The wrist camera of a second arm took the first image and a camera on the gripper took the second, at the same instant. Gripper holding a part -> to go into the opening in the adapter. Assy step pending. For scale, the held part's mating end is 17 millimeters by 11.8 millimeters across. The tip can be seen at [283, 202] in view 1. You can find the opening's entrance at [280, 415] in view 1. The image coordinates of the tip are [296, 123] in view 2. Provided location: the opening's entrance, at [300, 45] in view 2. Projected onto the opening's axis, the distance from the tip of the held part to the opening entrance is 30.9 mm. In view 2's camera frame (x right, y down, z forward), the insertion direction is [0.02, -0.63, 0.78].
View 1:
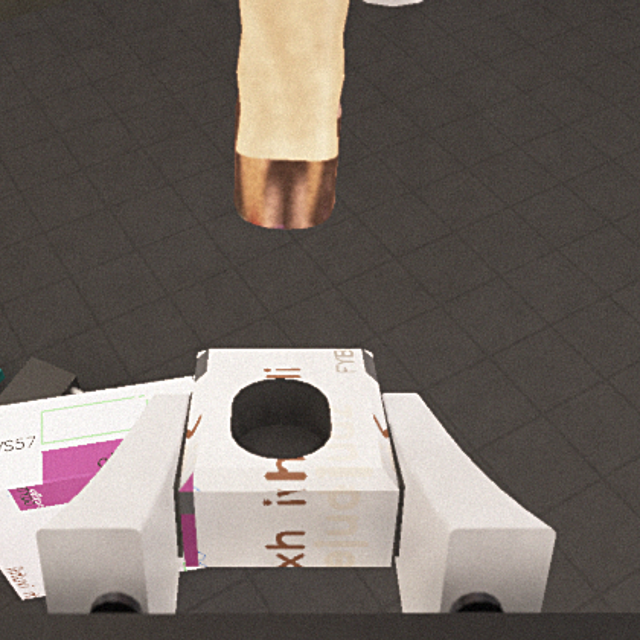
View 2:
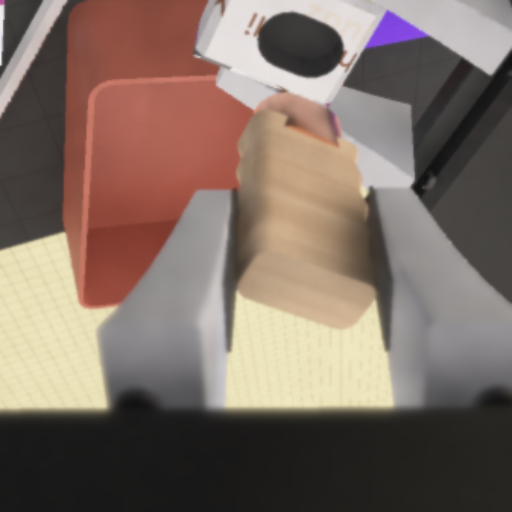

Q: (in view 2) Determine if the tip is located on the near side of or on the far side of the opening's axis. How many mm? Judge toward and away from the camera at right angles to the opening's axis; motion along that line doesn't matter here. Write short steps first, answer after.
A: View 2: tip at [296, 123], opening at [300, 45]
View 1: tip at [283, 202], opening at [280, 415]
Let g be the gap along the axis, d the offset away from view 2's camera, and s the offset to the right in view 2
s ≈ -1.5 mm
In view 2 it looks 14.2 mm out along the axis: 0.49 g + 0.87 d + 0.01 s = 14.2
In view 1 it looks 26.0 mm out along the axis: 0.81 g - 0.28 d - 0.52 s = 26.0
Solving: g = 30.8 mm, d = -1.0 mm
So: 1.0 mm to the near side

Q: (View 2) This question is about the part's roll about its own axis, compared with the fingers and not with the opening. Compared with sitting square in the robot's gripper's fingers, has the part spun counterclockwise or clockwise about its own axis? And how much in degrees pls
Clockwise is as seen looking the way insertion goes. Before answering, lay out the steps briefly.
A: Across its tip, its midline runs from [257, 107] to [333, 138]
Square in the fingers, that would run from [253, 124] to [339, 122]
So it's rolled about 27° clockwise
So: 27° clockwise

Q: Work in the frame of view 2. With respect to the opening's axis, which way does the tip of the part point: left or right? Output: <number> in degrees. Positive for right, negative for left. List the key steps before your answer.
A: Tip at [296, 123]
30 mm back along its center line: [302, 226]
If it were straight, that would be at [299, 231]
The difference has a component of 3.3 px right
At about 6.35 px/mm, that's 3.3 / 6.35 = 0.5 mm
Its back end leans asin(0.5 / 30) = 1° that way, so its tip points left
So: -1

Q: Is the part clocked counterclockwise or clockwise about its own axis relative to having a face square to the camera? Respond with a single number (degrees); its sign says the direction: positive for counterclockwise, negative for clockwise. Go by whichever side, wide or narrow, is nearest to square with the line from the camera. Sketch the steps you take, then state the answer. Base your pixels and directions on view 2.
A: Across its tip, its midline runs from [257, 107] to [333, 138]
Square to the camera, that would run from [253, 126] to [339, 120]
So it's rolled about 30° clockwise
So: -30

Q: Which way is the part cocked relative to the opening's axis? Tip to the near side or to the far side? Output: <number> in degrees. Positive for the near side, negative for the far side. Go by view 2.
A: -2

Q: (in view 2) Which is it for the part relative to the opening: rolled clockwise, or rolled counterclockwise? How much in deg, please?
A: 1° clockwise

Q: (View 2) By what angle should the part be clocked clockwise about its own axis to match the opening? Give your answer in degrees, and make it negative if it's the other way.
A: -1
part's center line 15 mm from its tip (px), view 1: [289, 74]
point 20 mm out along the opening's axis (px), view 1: [281, 289]
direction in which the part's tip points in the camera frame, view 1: [-0.03, 0.83, 0.56]
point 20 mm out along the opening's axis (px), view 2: [302, 95]
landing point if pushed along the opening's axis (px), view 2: [293, 42]
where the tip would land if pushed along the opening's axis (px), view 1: [282, 408]
